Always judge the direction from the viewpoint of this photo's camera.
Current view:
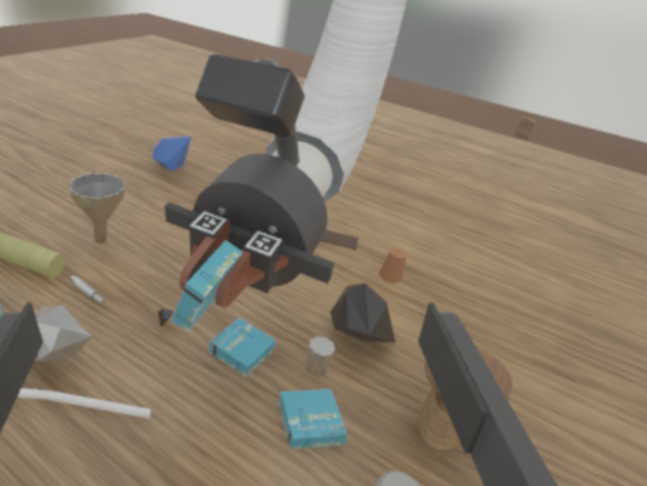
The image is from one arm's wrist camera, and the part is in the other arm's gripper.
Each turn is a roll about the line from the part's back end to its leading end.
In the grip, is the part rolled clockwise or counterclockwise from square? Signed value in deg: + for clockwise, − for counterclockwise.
19

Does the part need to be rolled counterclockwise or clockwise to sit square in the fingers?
Counterclockwise
